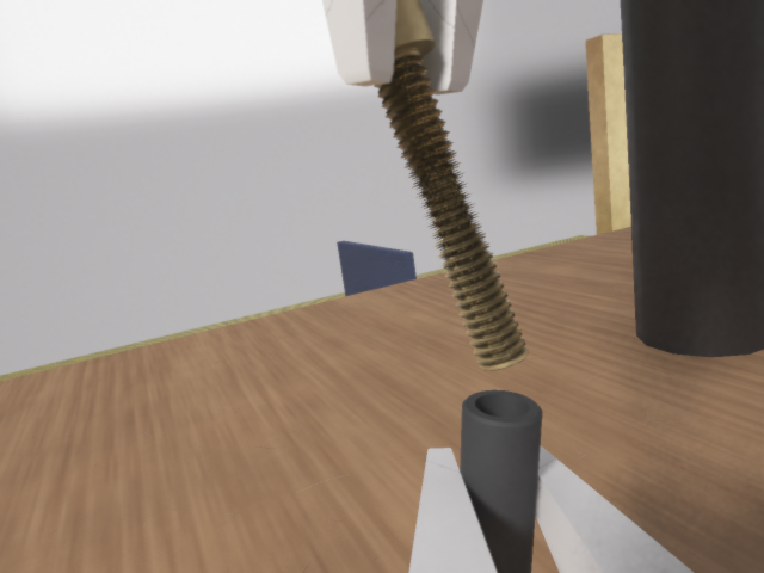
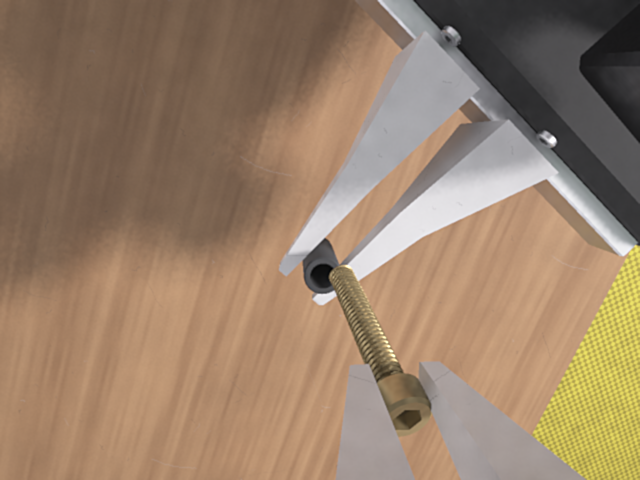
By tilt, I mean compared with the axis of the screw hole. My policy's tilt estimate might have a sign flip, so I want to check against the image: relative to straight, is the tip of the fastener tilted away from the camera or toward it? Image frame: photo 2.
The tip is tilted toward the camera.
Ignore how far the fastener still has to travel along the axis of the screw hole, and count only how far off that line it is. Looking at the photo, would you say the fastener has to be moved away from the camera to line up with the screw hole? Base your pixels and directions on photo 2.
Yes
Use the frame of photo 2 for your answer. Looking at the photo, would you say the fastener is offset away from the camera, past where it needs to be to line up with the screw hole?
No
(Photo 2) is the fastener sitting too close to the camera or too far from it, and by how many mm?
too close to the camera, 1.2 mm
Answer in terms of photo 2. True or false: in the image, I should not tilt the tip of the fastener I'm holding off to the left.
True
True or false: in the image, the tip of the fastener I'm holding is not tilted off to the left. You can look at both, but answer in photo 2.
False
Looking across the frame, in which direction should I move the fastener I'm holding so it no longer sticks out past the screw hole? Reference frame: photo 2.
To the left.
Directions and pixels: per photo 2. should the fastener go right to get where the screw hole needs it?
no
